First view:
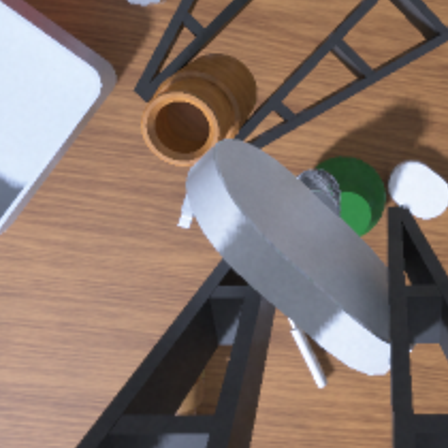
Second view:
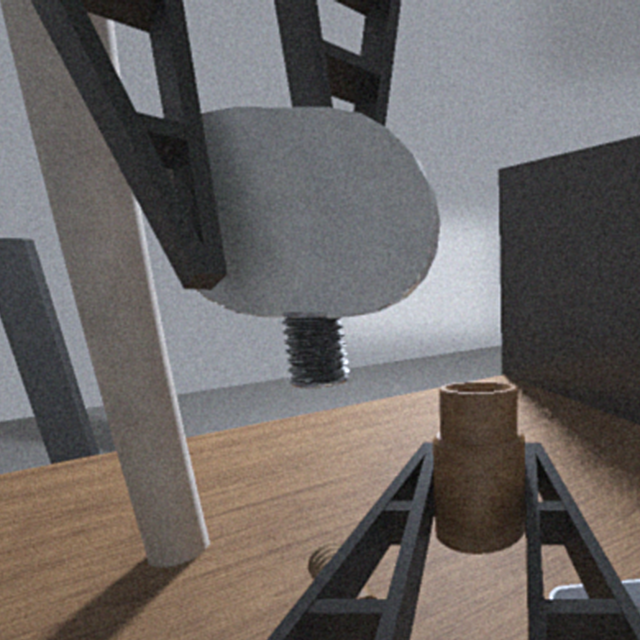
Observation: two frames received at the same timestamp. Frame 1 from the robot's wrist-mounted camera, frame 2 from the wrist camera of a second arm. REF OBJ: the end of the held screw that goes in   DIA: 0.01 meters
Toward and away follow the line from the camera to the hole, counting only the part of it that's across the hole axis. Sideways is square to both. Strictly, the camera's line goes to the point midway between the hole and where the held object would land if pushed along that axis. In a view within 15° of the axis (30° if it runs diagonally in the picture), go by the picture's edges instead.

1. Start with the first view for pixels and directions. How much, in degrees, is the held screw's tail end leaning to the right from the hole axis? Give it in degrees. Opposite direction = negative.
1

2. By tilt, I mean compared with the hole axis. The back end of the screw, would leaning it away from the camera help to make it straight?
Yes

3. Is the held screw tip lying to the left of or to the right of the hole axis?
Right

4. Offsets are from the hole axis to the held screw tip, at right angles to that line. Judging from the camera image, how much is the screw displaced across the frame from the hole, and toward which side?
29 mm toward the right
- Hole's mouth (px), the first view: (180,129)
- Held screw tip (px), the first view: (315,191)
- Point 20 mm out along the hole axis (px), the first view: (142,167)
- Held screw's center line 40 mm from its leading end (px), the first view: (305,295)
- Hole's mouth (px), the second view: (478,386)
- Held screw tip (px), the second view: (319,381)
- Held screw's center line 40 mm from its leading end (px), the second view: (291,126)
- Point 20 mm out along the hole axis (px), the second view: (477,283)
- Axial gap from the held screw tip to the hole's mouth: 3 mm
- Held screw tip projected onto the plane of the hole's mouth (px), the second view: (321,396)
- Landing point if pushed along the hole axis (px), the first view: (316,186)
